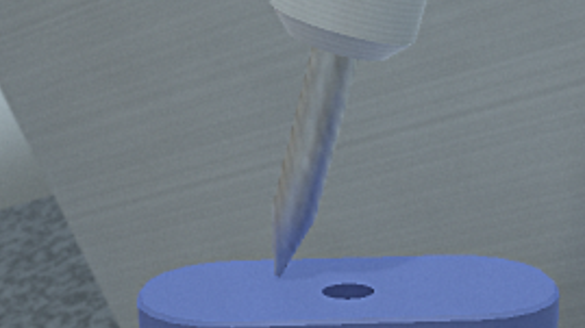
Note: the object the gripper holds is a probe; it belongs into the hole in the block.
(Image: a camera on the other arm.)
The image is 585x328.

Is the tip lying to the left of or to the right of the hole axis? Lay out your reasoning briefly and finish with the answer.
Tip at (277, 275), hole at (347, 291)
Gap along the axis ≈ 0.5 mm
Pushed straight in, it lands at (277, 280)
Its miss has a component of 69.9 px to the left
Scale that way ≈ 11.3 px/mm
Offset = 69.9 / 11.3 = 6.2 mm
=> Left
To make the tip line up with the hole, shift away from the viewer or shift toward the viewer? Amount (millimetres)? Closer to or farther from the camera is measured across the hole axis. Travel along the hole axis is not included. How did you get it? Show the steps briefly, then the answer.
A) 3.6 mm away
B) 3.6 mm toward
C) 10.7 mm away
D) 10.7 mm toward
Tip at (277, 275), hole at (347, 291)
Gap along the axis ≈ 0.5 mm
Pushed straight in, it lands at (277, 280)
Its miss has a component of 12.0 px away from the viewer
Scale that way ≈ 3.29 px/mm
Offset = 12.0 / 3.29 = 3.6 mm
=> B
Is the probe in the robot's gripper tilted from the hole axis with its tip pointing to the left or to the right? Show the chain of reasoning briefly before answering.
Tip at (277, 275)
20 mm back along its center line: (333, 58)
If it were straight, that would be at (270, 47)
The difference has a component of 63.0 px to the right
At about 11.89 px/mm, that's 63.0 / 11.89 = 5.3 mm
Its rear end leans asin(5.3 / 20) = 15° that way, so its tip points to the left
=> Left
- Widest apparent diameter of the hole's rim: 52 px
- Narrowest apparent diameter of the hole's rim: 15 px
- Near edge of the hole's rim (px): (348, 299)
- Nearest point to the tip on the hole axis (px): (347, 285)
